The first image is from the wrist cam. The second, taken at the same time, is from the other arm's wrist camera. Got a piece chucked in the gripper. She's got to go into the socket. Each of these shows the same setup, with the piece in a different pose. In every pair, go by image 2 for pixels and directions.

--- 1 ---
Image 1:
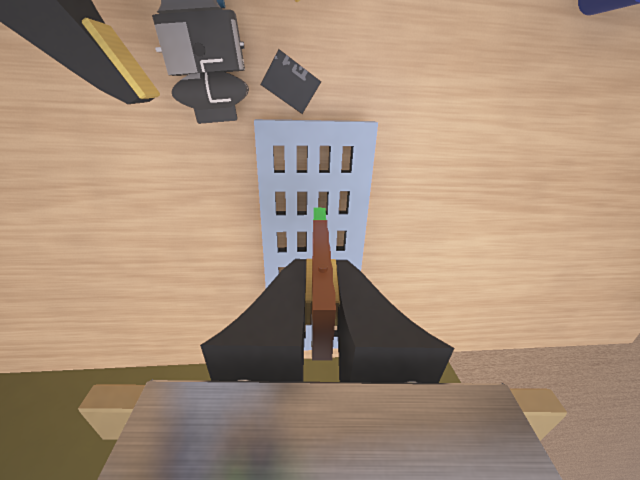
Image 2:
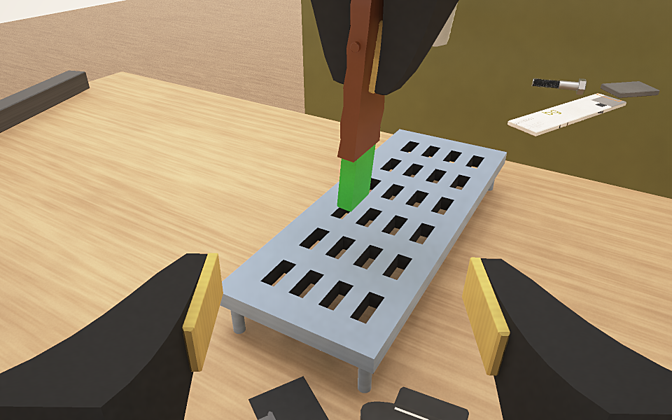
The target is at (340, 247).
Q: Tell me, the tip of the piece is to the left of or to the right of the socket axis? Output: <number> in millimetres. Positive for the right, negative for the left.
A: 4.8
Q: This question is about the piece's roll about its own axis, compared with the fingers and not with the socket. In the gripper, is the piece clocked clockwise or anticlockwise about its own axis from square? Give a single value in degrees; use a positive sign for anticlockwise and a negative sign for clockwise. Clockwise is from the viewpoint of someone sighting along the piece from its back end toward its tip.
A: 0
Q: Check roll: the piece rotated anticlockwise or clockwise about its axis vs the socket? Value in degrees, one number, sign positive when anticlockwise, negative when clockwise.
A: 0
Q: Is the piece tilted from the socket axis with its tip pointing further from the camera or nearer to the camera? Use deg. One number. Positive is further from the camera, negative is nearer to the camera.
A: 3
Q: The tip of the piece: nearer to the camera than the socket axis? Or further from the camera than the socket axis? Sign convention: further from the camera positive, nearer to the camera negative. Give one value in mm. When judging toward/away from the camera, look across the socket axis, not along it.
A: -2.1
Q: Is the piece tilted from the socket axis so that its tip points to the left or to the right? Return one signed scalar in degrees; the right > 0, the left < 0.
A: -4
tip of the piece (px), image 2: (353, 200)
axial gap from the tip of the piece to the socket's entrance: 24.8 mm

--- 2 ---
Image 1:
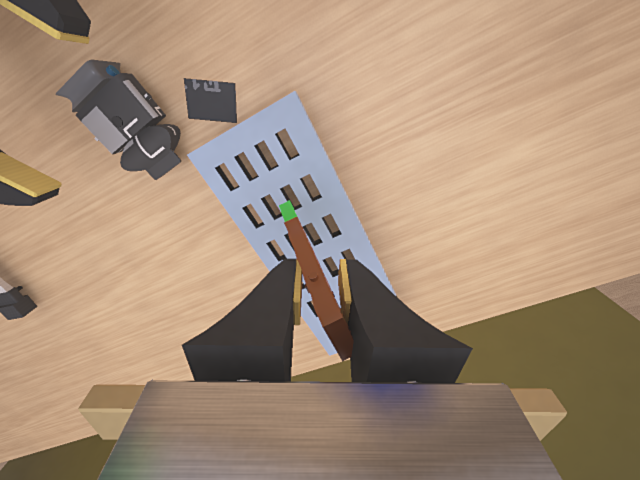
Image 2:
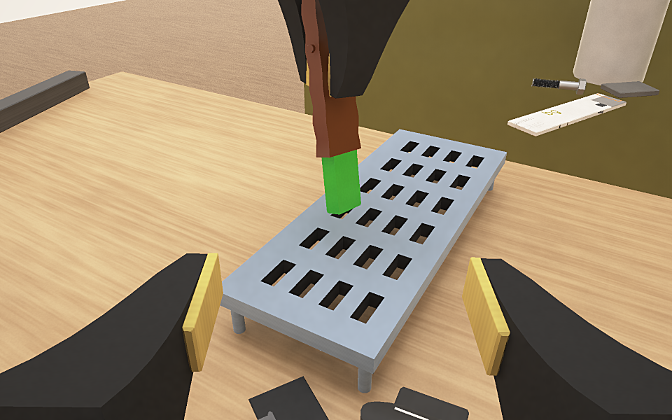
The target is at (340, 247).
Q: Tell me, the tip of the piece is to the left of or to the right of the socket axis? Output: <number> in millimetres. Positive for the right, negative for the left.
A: 1.4
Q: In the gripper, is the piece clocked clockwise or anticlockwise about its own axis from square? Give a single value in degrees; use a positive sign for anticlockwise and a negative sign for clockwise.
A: 22
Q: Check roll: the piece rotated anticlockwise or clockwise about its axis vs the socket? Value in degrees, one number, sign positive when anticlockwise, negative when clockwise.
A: -7
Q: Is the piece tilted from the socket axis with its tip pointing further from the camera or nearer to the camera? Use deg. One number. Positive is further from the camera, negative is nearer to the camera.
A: -17
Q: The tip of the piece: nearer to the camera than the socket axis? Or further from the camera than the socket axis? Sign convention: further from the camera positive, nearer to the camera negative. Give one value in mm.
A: 2.3
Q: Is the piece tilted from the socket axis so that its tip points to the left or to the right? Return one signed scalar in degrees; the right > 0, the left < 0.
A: 6
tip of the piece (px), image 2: (344, 209)
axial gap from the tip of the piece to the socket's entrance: 17.9 mm

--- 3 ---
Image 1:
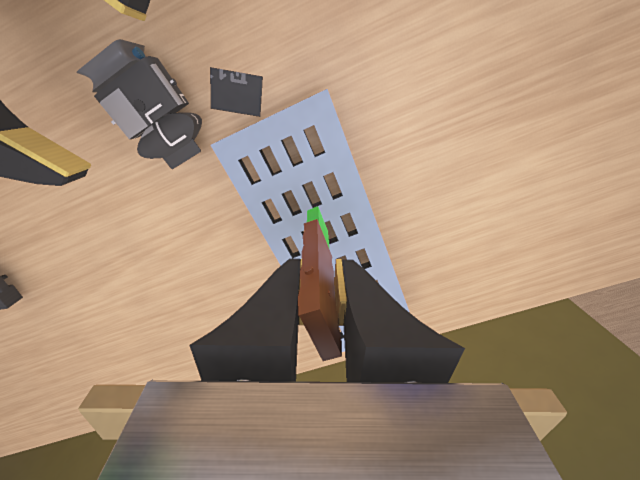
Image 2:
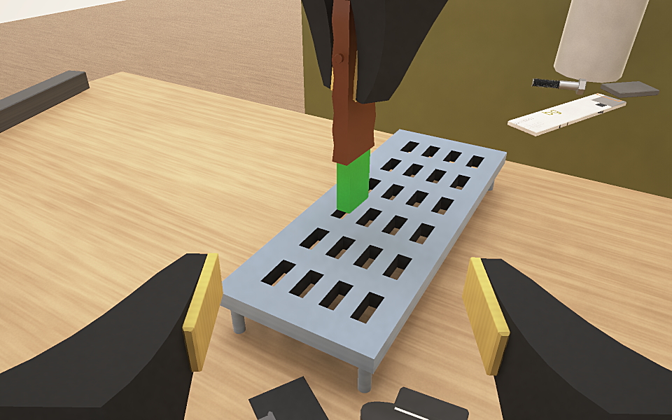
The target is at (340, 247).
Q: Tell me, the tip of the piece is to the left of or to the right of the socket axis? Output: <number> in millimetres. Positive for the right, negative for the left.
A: 4.8
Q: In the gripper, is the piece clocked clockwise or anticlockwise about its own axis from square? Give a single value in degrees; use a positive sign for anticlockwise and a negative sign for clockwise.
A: 21
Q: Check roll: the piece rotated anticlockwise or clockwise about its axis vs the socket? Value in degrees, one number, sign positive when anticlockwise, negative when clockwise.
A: -3
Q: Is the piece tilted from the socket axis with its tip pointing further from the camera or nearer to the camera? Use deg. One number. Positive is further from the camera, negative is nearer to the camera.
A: 0
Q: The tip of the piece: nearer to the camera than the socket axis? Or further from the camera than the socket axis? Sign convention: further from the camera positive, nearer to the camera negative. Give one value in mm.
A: 7.7
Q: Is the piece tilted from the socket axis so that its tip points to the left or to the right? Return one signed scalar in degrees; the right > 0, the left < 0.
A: 0
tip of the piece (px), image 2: (352, 203)
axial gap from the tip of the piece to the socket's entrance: 17.3 mm

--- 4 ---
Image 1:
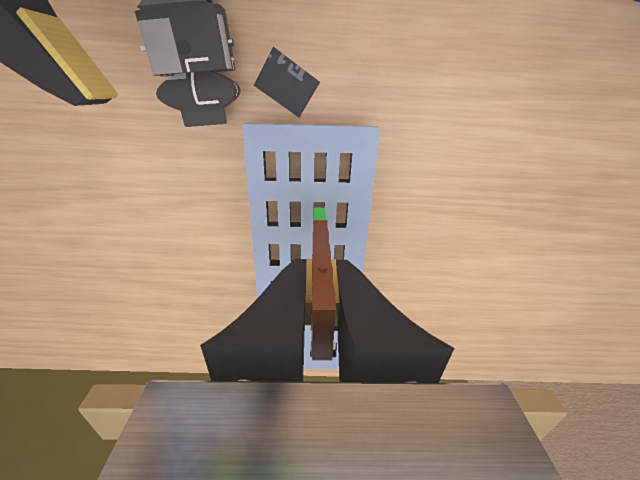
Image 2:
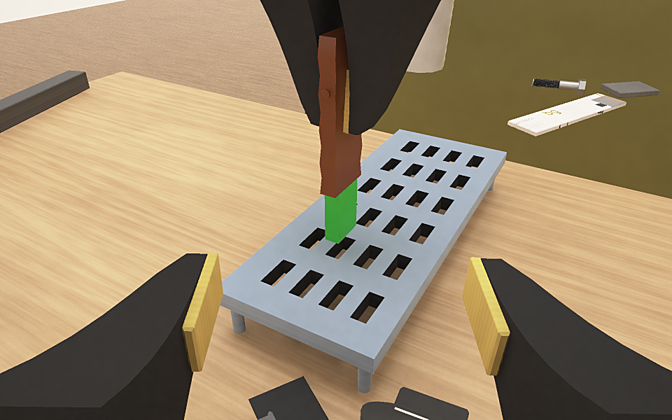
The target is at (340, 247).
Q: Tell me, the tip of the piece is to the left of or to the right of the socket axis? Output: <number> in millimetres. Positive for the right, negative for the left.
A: 0.0
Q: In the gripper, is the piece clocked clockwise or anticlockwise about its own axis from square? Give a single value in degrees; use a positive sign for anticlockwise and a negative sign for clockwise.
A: 0
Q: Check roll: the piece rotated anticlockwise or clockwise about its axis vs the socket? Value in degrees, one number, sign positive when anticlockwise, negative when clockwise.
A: 0
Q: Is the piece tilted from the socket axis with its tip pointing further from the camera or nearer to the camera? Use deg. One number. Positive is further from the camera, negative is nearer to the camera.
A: 0
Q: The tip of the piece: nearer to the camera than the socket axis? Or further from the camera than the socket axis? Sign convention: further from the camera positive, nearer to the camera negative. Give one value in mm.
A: 0.0
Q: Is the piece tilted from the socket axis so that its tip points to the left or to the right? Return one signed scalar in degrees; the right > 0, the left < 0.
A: 0
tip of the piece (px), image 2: (340, 232)
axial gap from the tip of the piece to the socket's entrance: 7.6 mm
